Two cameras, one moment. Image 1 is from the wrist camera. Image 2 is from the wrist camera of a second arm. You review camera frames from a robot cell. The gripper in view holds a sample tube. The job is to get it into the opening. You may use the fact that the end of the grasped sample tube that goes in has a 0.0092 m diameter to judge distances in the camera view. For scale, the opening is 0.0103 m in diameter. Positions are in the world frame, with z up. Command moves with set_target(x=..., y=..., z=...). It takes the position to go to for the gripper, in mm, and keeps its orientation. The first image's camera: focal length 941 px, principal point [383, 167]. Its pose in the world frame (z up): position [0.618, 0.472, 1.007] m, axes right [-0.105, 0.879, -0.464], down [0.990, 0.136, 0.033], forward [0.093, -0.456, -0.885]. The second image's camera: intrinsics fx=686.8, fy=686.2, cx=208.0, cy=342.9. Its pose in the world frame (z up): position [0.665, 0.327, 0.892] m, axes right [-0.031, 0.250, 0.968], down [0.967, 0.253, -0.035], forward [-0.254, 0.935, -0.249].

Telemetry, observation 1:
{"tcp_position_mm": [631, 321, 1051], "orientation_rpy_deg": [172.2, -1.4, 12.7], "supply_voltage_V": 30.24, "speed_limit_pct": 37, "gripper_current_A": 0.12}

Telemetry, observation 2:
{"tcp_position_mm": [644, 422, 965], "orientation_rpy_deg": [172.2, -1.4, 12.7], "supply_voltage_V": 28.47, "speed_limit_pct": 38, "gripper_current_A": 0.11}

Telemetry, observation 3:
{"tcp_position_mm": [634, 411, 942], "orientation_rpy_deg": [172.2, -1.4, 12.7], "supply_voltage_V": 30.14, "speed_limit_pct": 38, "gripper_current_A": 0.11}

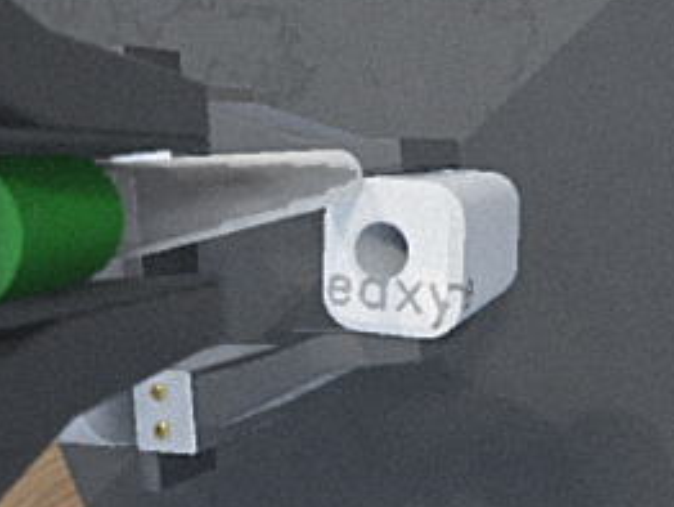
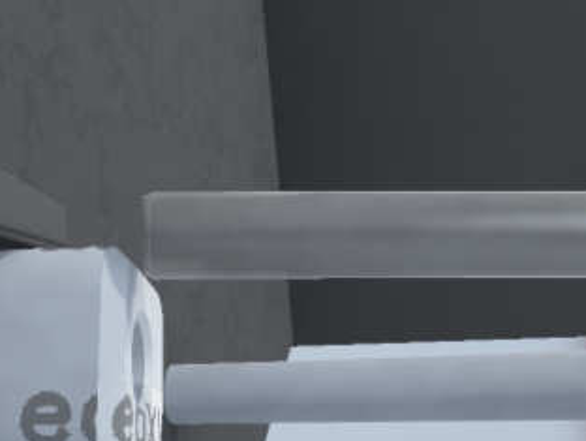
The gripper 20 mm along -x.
set_target(x=614, y=411, z=942)
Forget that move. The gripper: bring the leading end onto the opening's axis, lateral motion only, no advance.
set_target(x=646, y=420, z=941)
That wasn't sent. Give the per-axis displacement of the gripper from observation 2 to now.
[-10, -11, -23]
